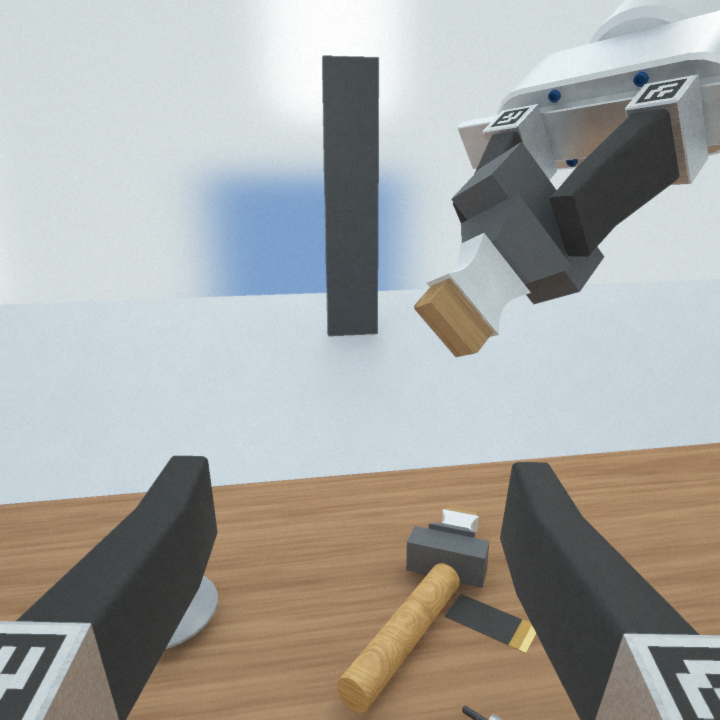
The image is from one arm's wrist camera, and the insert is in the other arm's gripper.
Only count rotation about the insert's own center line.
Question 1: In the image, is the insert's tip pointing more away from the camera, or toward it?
toward

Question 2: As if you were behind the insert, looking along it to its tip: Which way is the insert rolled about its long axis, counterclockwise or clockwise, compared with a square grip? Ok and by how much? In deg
22° clockwise
